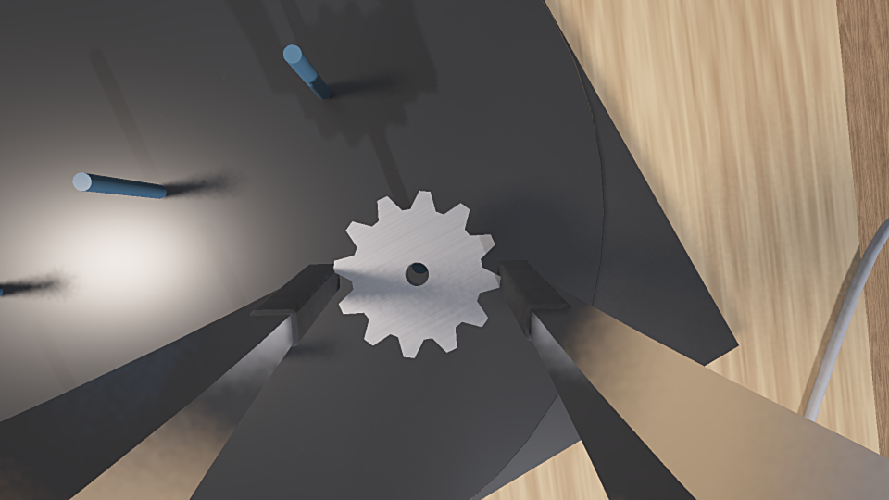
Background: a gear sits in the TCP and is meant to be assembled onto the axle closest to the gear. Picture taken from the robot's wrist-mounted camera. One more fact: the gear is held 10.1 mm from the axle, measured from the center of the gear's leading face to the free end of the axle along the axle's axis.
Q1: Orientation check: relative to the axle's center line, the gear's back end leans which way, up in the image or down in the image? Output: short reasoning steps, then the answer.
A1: Leading end at (419, 272)
10 mm back along its center line: (416, 274)
If it were straight, that would be at (417, 276)
The difference has a component of 2.5 px up in the image
At about 3.88 px/mm, that's 2.5 / 3.88 = 0.6 mm
Its back end leans asin(0.6 / 10) = 3° that way, so its leading end points down in the image
Final answer: up

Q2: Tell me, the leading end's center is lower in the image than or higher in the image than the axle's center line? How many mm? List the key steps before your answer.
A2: Leading end at (419, 272), axle at (420, 265)
Gap along the axis ≈ 10.1 mm
Pushed straight on, it lands at (420, 269)
Its miss has a component of 4.3 px down in the image
Scale that way ≈ 3.29 px/mm
Offset = 4.3 / 3.29 = 1.3 mm
Final answer: 1.3 mm lower
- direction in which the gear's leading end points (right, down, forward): [0.00, 0.01, 1.00]
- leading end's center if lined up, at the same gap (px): (419, 268)
